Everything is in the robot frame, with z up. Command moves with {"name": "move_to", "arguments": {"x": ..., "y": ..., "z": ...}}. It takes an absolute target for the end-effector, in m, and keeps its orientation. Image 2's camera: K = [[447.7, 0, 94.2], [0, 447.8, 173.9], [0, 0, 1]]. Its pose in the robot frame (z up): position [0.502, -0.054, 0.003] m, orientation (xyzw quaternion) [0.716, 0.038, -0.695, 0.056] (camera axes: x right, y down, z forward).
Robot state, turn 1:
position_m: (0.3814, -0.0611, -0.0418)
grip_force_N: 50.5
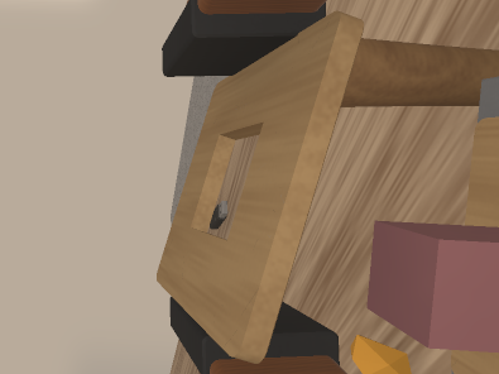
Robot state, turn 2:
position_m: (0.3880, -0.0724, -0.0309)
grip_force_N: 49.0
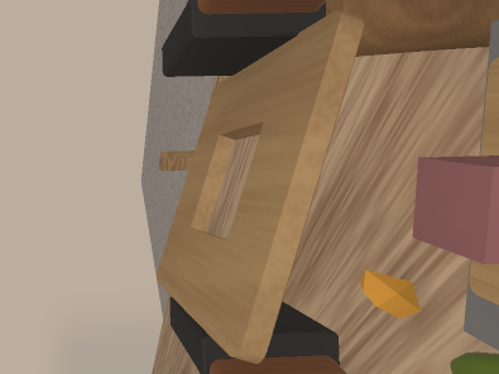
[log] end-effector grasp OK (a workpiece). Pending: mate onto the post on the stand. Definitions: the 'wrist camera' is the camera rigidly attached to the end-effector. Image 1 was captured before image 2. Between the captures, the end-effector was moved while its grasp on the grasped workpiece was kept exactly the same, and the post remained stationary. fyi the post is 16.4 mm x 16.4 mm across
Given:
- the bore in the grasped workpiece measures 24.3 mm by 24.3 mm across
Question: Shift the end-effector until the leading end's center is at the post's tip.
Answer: {"name": "move_to", "arguments": {"x": 0.4069, "y": -0.0738, "z": -0.0626}}

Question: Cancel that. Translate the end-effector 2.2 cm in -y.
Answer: {"name": "move_to", "arguments": {"x": 0.3880, "y": -0.0944, "z": -0.0309}}
